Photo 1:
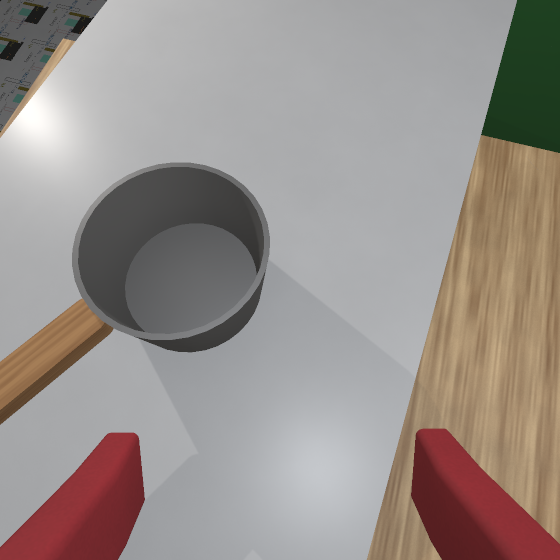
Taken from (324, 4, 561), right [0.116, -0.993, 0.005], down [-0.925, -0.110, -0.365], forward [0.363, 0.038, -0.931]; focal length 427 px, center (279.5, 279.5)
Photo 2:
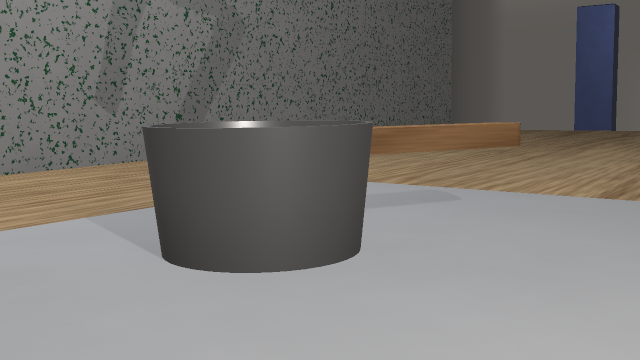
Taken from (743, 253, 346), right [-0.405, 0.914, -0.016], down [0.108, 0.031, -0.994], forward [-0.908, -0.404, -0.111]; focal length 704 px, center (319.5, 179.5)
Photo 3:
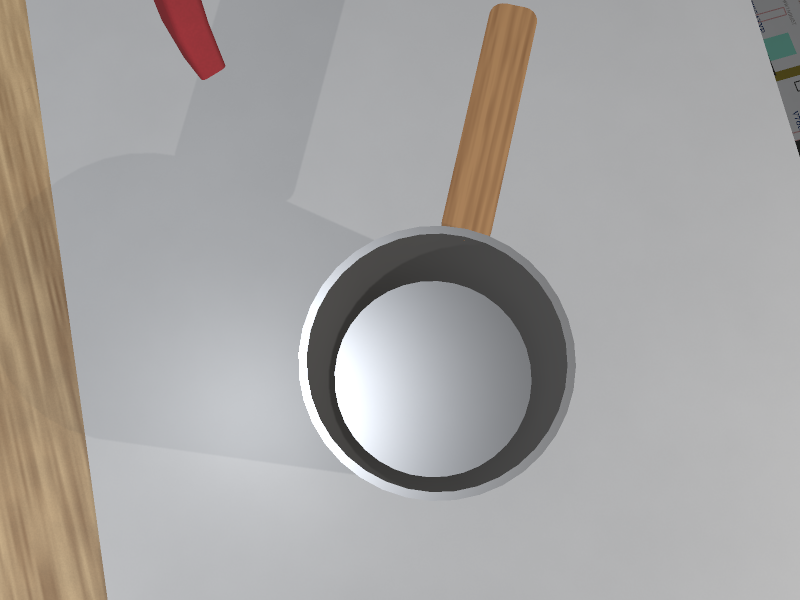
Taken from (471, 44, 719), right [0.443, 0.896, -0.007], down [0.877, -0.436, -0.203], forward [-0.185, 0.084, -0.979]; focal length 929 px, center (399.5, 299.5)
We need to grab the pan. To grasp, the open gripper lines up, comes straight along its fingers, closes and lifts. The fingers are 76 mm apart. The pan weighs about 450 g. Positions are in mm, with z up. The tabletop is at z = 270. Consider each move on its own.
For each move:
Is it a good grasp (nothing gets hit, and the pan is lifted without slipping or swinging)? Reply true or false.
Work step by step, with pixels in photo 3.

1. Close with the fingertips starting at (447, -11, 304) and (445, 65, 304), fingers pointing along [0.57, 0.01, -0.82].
Open fingertips: (271, 500) and (425, 418)
Their height above the table: 34 mm
Way in: clear.
The fingers overlap it by 45 mm from their tips.
Width at the pads: 10 mm
Once gripped, the pads press on it about 10° from head-on.
Weight: about 450 g
Center of mass: (437, 354)
The pads can hold that.
Answer: true

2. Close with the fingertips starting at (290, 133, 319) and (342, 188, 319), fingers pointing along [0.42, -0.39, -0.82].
Open fingertips: (405, 50) and (564, 93)
Their height above the table: 49 mm
Way in: clear.
The fingers overlap it by 23 mm from their tips.
Width at the pads: 24 mm
Once gripped, the pads press on it head-on.
Weight: about 450 g
Center of mass: (437, 354)
That's more twist than the pads can resist.
Answer: false

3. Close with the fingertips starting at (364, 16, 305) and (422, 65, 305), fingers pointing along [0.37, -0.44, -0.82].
Open fingertips: (248, 304) and (401, 371)
Their height above the table: 35 mm
Way in: clear.
The fingers overlap it by 44 mm from their tips.
Width at the pads: 6 mm
Once gripped, the pads press on it about 10° from head-on.
Weight: about 450 g
Center of mass: (437, 354)
The pads can hold that.
Answer: true
